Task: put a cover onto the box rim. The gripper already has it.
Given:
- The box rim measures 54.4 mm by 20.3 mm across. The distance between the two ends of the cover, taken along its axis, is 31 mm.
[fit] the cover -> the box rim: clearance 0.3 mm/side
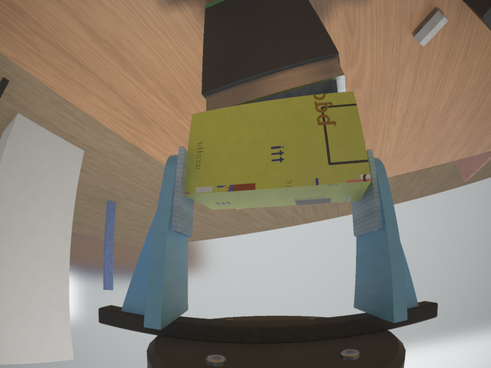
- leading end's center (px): (275, 118)
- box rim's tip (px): (279, 109)
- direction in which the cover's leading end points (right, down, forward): [0.02, -0.95, 0.31]
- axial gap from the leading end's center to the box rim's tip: 4.7 mm
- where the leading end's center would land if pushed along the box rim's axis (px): (273, 108)
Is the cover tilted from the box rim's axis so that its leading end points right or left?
right
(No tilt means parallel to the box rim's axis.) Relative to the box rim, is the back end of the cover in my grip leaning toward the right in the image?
No
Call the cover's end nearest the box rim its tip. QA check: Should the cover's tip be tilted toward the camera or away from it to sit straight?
The tip should be tilted 3° away from the camera.
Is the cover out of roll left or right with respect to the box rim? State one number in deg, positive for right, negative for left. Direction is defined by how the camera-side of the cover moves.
4
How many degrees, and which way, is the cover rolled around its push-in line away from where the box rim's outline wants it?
4° clockwise.
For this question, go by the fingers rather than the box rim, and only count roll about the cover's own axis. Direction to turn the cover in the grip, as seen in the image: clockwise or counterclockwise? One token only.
clockwise
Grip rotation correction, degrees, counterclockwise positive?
-16°
